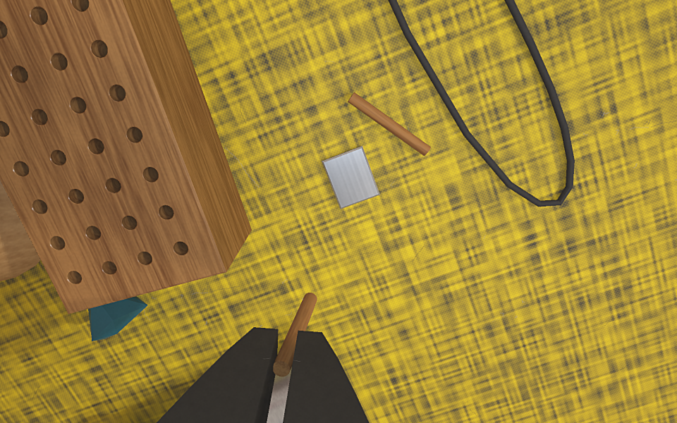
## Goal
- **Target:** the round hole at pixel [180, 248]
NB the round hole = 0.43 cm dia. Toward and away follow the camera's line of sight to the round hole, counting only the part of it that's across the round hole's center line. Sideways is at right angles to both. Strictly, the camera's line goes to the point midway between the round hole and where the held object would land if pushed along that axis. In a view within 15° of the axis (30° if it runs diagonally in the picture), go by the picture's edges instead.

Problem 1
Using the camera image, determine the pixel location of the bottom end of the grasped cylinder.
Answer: (310, 298)
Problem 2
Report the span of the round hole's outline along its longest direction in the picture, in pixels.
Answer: 15
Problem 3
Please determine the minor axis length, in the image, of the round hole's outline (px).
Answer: 13
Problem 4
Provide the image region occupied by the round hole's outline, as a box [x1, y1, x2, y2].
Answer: [173, 241, 187, 255]
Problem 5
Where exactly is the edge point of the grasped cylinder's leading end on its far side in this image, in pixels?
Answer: (307, 304)
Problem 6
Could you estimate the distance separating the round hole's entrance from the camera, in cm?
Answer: 13.3 cm
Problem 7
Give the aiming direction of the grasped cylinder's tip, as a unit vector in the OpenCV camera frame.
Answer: [0.15, -0.27, 0.95]
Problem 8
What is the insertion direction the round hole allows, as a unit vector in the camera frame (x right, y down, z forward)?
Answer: [0.01, -0.28, 0.96]
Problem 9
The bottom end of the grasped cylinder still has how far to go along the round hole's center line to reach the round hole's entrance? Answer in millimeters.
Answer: 1.9 mm
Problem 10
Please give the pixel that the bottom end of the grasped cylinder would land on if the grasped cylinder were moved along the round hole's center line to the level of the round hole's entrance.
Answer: (310, 295)
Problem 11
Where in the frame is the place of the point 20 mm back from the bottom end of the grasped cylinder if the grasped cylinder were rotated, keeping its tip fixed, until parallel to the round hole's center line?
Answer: (305, 335)
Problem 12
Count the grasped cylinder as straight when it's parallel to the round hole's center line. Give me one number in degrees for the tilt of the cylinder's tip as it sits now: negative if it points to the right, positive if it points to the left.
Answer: -7°
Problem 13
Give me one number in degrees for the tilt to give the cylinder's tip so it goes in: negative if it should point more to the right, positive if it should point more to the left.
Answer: +7°
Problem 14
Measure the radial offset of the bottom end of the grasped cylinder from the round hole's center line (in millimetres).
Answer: 41.1
